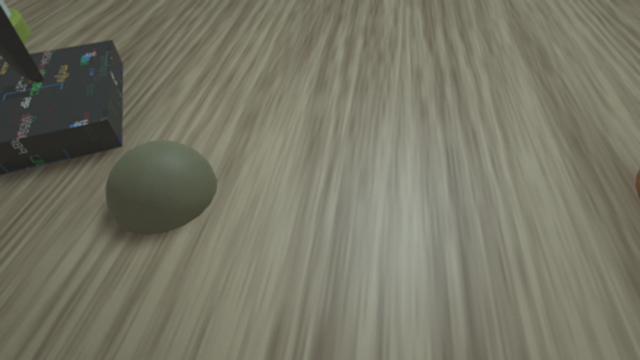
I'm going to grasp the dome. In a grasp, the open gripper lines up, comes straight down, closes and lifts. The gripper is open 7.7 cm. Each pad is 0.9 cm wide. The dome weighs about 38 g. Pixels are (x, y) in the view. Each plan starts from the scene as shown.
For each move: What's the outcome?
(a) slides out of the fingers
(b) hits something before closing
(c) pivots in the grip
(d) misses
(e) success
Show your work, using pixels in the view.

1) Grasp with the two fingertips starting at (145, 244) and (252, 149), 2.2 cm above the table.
Way in: clear.
Between the pads: nothing. They close 1.4 cm to the side of it.
Answer: d

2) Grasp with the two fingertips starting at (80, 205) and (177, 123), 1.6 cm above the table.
Way in: clear.
The fingers overlap it by 1.1 cm from their tips.
They meet a corner or a slope.
That's too steep for friction to hold.
Answer: a
